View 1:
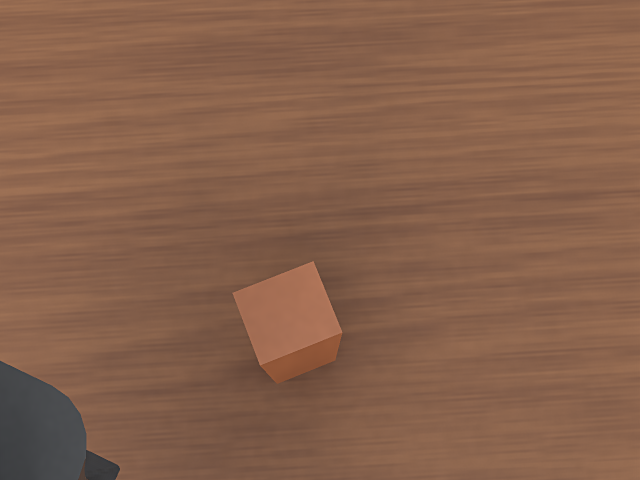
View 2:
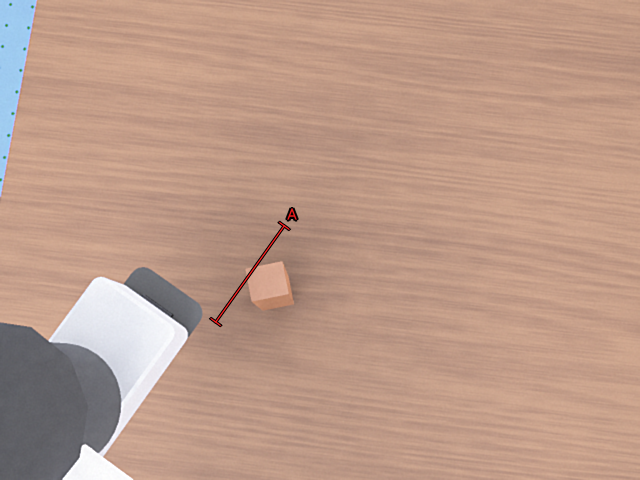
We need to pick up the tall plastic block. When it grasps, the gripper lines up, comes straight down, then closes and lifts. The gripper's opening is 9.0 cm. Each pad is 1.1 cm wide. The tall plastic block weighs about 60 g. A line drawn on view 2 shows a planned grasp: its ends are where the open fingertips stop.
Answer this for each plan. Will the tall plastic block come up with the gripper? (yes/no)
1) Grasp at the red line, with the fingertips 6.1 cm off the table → no
